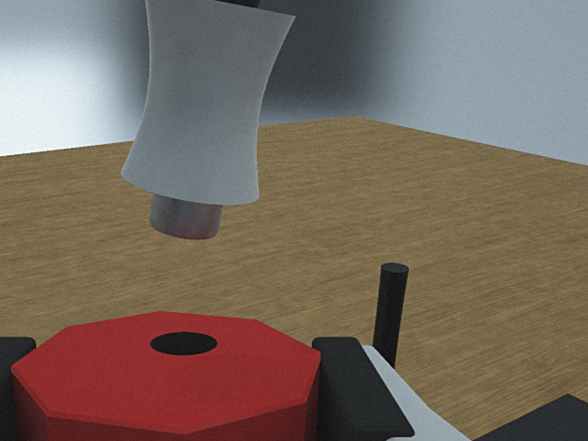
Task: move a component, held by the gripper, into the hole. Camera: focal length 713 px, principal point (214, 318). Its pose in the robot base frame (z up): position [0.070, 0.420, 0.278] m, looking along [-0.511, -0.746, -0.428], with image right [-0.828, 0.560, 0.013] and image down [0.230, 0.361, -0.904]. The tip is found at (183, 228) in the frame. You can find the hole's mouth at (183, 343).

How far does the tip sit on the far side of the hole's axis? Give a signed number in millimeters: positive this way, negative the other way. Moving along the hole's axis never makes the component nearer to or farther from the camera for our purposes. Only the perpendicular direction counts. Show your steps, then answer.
Tip at (183, 228), hole at (183, 343)
Gap along the axis ≈ 19.4 mm
Pushed straight in, it lands at (184, 371)
Its miss has a component of 28.2 px to the near side
Scale that way ≈ 2.6 px/mm
Offset = 28.2 / 2.6 = 10.8 mm
Final answer: -10.8

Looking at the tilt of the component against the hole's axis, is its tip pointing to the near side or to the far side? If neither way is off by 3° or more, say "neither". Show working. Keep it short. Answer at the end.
If it were straight, the component would be seen about 79° from end-on
It's seen about 73° from end-on
Its tail end leans 79 - 73 = 6° to the near side, so its tip points to the far side
Final answer: Far side

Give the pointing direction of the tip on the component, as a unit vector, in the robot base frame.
[0.15, -0.07, -0.99]

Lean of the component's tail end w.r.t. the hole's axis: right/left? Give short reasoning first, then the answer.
Tip at (183, 228)
20 mm back along its center line: (210, 62)
If it were straight, that would be at (181, 59)
The difference has a component of 28.3 px right
At about 8.65 px/mm, that's 28.3 / 8.65 = 3.3 mm
Its tail end leans asin(3.3 / 20) = 9° that way, so its tip points left
Final answer: Right

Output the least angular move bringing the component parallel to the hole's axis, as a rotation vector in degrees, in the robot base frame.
[10, 5, 1]

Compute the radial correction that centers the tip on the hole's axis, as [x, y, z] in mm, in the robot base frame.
[-5.6, -9.2, -1.3]

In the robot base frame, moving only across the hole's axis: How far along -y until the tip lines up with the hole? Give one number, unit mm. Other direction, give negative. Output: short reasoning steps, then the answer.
Move right ≈ -0.1 mm, along [-0.85, 0.52, 0.00]
Move to the far side ≈ 10.8 mm, along [-0.52, -0.85, -0.12]
y: -0.1 × 0.52 + 10.8 × -0.85 = -9.2 mm
Final answer: 9.2
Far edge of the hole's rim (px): (183, 331)
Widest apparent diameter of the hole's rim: 67 px
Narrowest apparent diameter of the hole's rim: 24 px
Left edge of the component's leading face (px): (150, 223)
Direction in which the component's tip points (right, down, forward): [-0.17, 0.90, 0.40]
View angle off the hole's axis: 70°
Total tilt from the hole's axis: 11°
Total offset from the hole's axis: 10.8 mm
